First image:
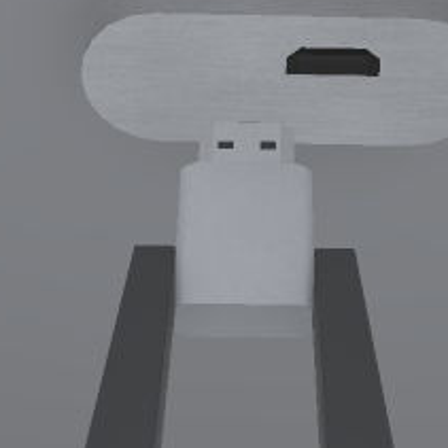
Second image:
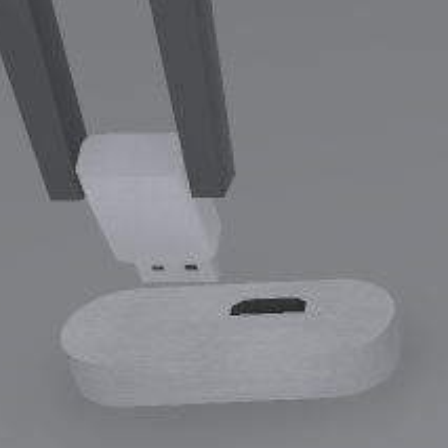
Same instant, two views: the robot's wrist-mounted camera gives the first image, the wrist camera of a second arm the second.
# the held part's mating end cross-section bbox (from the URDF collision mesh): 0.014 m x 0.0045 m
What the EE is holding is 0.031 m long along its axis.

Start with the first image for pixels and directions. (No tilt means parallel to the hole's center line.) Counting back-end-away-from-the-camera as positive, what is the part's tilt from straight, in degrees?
16.7 degrees
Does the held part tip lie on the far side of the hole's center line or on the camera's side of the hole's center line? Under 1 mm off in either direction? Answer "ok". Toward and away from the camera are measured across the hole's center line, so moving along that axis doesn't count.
far side
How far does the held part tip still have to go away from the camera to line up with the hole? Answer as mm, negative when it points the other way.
-4.6
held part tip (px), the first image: (247, 130)
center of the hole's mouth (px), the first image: (333, 61)
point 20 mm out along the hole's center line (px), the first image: (336, 141)
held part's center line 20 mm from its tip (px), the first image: (244, 247)
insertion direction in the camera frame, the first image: [0.00, -0.58, 0.81]
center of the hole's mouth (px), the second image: (268, 306)
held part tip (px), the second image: (182, 273)
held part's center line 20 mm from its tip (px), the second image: (151, 200)
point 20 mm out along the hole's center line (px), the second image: (246, 217)
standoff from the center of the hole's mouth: 11.7 mm
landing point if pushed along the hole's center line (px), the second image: (197, 323)
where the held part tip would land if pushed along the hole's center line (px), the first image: (249, 85)
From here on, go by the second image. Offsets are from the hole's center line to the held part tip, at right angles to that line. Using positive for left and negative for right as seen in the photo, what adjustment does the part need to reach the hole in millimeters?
-13.9 mm
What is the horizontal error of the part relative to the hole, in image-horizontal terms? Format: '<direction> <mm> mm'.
left 13.9 mm
